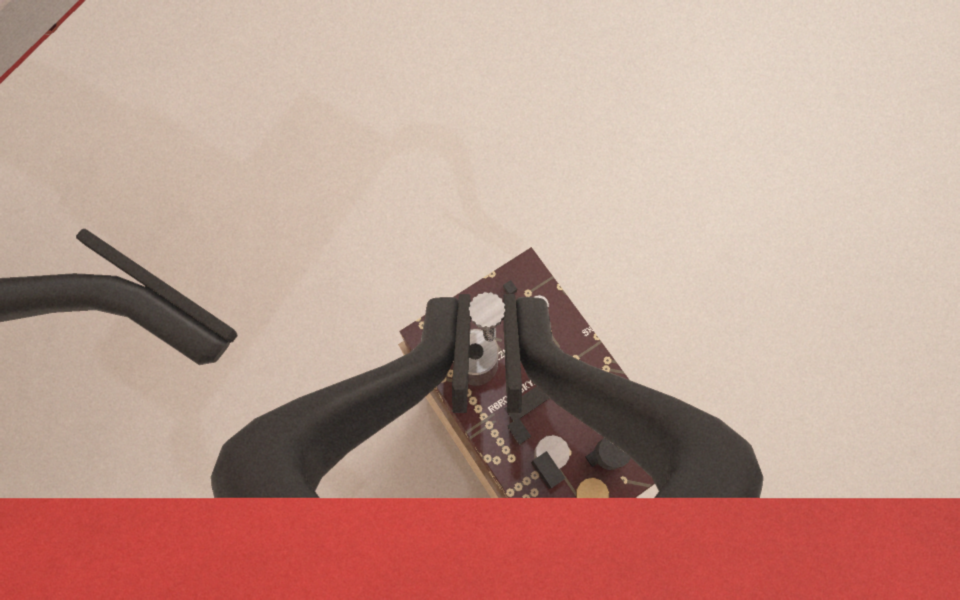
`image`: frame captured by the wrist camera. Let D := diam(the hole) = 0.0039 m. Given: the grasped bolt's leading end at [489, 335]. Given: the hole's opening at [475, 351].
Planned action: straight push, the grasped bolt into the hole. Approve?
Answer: Not yet. Move the grasped bolt 3.3 mm left and 2.5 mm down in the image. Then guide it straight in.
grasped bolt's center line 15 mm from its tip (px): [487, 317]
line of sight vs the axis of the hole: 13 deg

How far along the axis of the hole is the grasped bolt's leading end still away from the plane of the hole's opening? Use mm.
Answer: Can't tell exactly when looking along the axis: probably 0 to 9 mm. A look from the side would help.
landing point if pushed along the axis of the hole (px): [489, 340]
